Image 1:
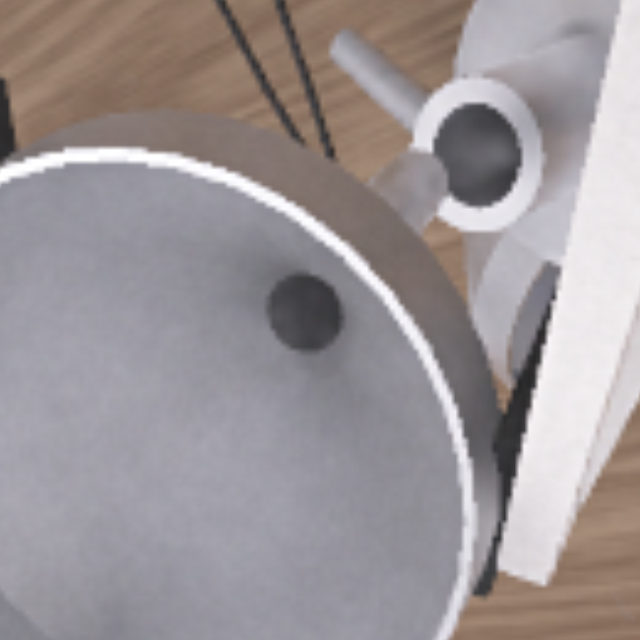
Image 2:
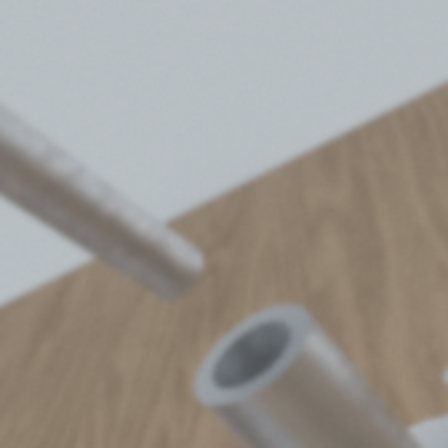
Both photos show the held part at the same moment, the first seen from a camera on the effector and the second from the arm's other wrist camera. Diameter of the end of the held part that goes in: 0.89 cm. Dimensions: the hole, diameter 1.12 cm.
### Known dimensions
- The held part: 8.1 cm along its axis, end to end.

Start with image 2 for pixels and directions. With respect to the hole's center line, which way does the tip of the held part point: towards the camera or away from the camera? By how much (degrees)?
away, 9°
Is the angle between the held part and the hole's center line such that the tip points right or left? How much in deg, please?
right, 11°
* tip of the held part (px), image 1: (416, 183)
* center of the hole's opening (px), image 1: (476, 156)
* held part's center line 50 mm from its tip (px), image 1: (274, 349)
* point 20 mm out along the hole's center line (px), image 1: (390, 193)
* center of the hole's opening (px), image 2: (251, 354)
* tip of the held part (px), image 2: (179, 275)
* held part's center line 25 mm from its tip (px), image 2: (25, 168)
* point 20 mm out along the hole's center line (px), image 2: (150, 241)
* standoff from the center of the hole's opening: 14.2 mm
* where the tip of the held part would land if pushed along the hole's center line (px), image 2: (250, 354)
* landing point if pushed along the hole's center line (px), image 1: (475, 157)
